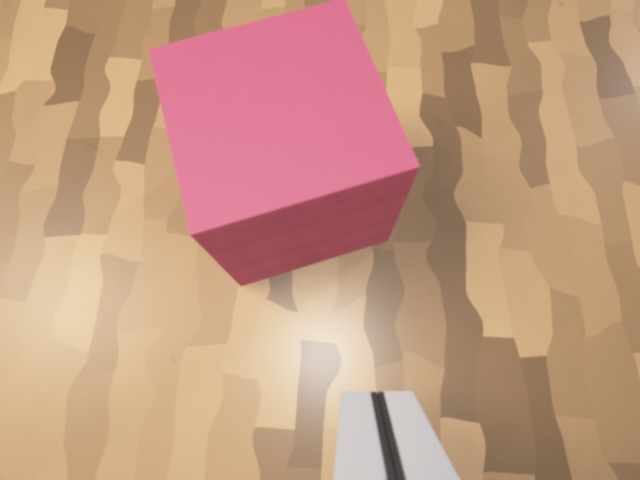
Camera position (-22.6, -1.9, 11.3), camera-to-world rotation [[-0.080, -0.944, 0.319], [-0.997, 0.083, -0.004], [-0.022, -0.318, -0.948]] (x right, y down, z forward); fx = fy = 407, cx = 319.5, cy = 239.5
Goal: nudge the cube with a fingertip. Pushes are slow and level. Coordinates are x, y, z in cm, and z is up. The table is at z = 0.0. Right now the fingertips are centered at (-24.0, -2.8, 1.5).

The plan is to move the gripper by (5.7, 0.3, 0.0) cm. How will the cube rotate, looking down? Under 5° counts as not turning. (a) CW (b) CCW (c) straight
b

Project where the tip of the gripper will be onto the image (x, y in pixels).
(337, 198)

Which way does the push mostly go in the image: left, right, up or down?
up

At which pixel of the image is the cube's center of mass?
(286, 159)

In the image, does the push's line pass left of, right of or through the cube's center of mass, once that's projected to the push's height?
Right of it

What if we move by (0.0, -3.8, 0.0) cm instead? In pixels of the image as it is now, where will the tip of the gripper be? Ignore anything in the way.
(553, 427)
